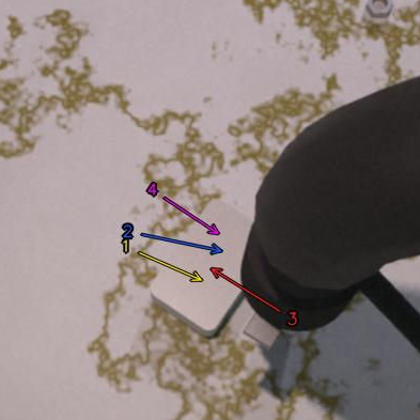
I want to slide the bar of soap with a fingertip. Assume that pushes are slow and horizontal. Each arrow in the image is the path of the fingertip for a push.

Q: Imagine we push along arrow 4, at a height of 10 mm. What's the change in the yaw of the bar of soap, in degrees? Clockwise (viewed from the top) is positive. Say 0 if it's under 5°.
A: 21
